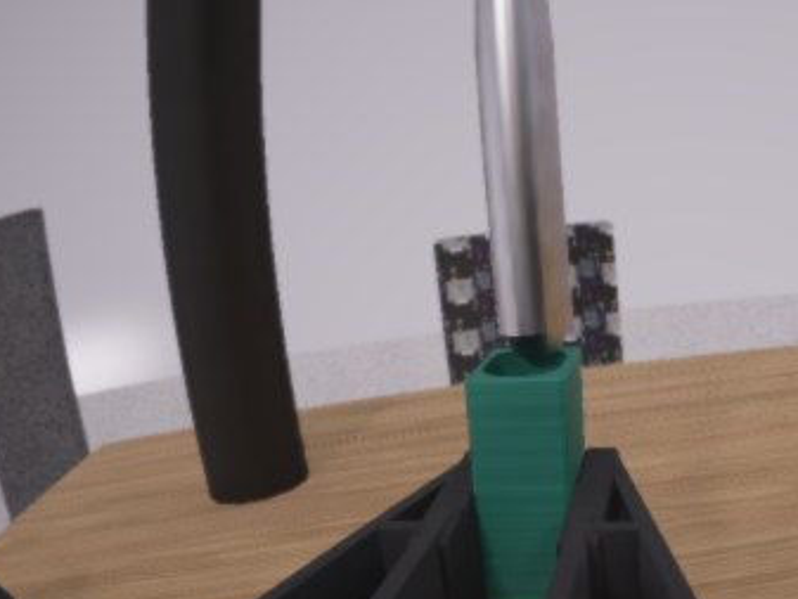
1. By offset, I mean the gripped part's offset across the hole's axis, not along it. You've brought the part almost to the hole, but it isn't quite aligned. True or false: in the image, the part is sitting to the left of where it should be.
False

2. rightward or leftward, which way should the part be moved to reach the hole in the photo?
leftward

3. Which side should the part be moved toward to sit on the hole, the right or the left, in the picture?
left

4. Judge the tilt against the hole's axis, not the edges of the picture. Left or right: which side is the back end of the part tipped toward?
Left

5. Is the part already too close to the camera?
No

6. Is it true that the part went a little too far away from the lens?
Yes
